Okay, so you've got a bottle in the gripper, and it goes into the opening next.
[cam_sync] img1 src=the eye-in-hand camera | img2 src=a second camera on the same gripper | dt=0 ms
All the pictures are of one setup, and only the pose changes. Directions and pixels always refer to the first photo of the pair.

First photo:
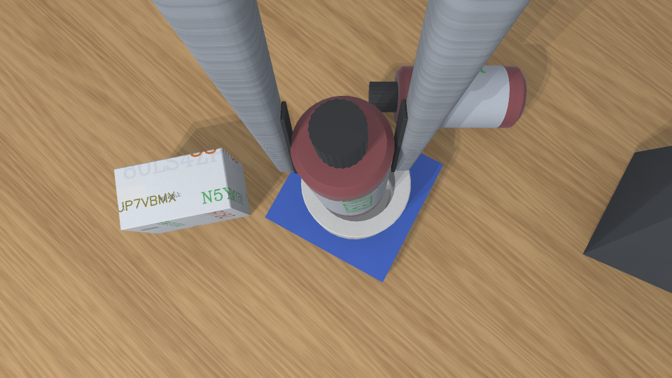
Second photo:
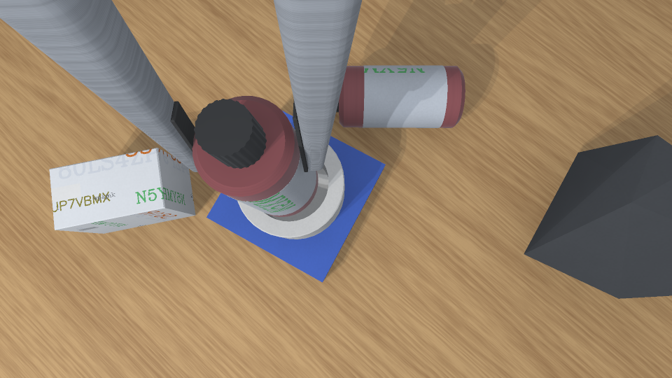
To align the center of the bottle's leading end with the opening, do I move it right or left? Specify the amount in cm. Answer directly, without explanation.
0.20 cm right

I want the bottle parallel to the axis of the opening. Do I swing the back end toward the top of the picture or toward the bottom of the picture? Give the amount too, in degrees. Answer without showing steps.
1° down

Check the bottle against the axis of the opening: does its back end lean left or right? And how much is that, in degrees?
3° left
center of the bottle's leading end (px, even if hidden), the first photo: (350, 182)
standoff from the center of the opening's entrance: 0.09 cm

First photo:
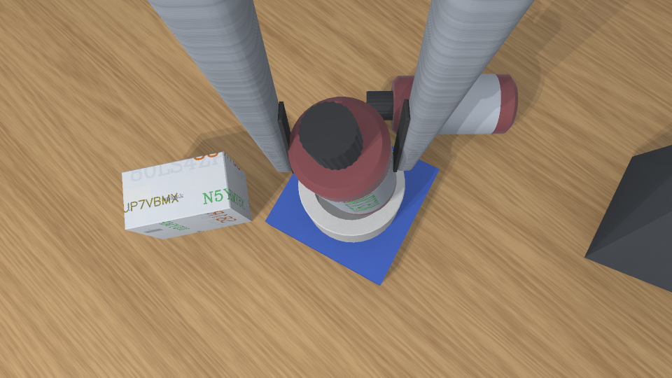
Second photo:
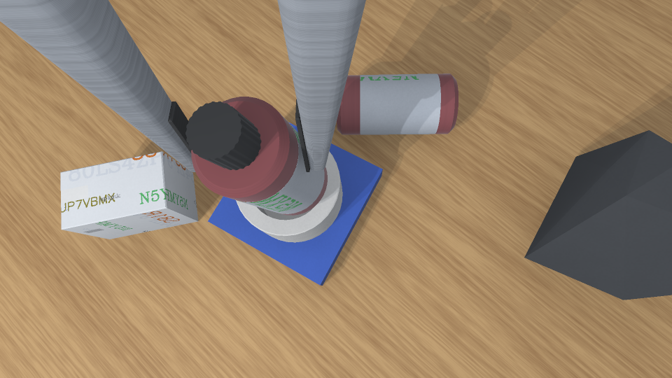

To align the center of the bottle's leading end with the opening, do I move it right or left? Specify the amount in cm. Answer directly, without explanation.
0.38 cm left

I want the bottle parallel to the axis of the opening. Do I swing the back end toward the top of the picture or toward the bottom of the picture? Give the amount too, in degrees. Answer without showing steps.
5° up

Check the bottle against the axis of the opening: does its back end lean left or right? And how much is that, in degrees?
7° left
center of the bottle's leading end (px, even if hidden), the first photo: (361, 180)
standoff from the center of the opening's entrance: 0.52 cm
